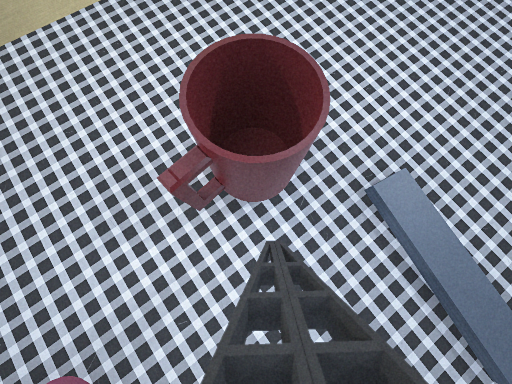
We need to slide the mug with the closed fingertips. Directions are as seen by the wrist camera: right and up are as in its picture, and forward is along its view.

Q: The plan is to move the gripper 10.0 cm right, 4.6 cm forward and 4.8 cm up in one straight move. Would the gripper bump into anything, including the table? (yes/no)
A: no
